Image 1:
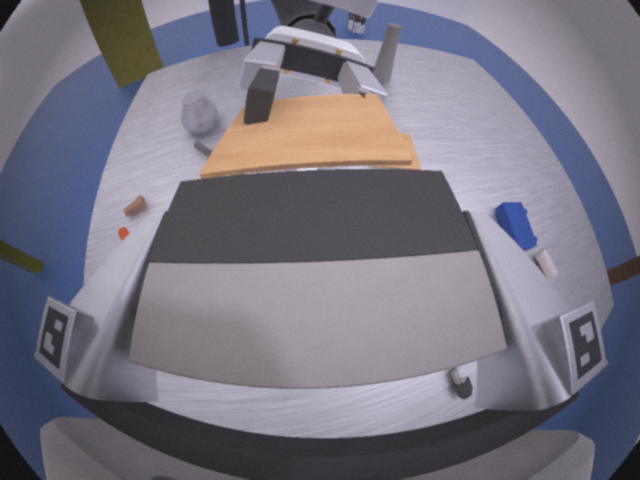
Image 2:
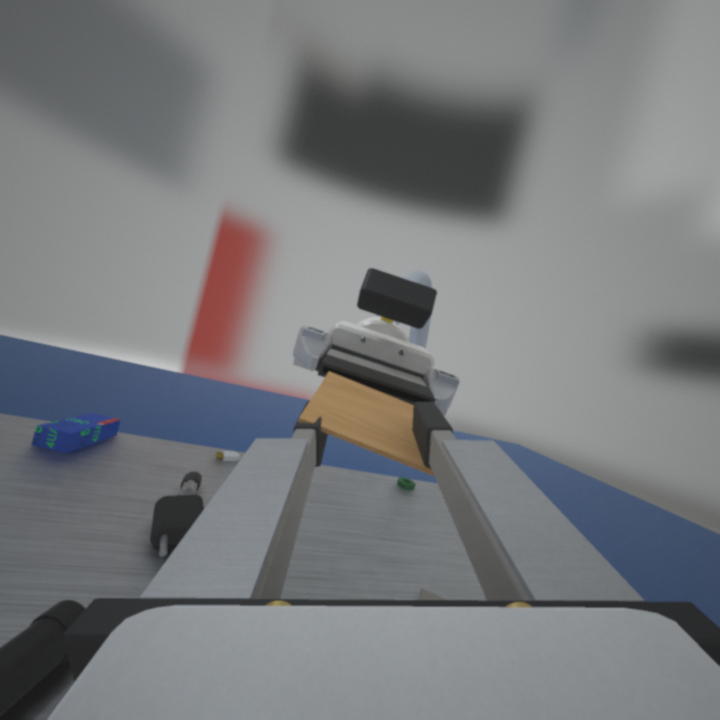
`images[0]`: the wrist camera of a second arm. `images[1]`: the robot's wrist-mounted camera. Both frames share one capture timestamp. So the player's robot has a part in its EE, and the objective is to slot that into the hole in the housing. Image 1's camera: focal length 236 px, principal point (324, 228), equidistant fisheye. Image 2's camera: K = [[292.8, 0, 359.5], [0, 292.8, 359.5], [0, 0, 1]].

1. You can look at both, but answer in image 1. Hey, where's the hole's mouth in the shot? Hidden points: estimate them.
(309, 182)
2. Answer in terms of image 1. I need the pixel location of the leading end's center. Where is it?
(299, 166)
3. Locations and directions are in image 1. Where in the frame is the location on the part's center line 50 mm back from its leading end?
(308, 106)
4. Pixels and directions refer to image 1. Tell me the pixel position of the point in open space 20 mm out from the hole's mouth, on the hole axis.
(309, 141)
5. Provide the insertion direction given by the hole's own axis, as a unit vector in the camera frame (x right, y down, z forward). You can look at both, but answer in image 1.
[0.05, 0.82, -0.57]
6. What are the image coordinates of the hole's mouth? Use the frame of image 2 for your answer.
(376, 386)
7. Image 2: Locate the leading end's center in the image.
(381, 394)
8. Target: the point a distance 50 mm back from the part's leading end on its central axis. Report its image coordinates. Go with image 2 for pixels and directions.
(380, 436)
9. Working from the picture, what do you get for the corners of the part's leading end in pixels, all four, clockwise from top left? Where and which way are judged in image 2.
(330, 371), (434, 413), (432, 416), (328, 375)
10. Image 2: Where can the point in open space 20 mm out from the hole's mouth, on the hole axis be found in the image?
(378, 397)
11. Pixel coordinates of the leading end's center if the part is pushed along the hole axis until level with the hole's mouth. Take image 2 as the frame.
(380, 390)
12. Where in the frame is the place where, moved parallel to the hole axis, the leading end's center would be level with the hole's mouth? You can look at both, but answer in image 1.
(298, 186)
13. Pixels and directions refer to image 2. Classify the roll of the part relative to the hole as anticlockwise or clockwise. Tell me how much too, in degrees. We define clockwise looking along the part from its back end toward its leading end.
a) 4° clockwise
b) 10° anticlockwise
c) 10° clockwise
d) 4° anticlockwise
a
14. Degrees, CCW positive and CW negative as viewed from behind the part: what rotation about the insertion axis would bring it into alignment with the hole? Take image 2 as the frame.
4°
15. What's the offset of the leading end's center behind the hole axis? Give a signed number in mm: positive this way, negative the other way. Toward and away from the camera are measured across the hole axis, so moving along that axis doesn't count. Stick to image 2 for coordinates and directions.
2.4
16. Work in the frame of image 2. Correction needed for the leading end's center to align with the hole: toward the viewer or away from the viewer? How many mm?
Toward, 2.4 mm
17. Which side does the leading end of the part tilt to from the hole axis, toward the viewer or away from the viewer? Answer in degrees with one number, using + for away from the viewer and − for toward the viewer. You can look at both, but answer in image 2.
-3
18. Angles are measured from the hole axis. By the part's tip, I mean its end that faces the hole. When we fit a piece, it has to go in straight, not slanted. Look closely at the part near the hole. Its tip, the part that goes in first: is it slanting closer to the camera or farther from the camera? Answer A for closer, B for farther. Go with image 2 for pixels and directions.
A
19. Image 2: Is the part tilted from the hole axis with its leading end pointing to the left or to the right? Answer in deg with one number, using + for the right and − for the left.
4
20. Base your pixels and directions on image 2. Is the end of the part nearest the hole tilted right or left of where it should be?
right
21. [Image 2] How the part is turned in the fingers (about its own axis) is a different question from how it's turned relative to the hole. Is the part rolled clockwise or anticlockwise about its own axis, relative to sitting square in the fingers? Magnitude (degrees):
Clockwise, 21°
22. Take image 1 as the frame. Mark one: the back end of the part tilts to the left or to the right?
right
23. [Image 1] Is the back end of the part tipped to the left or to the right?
right
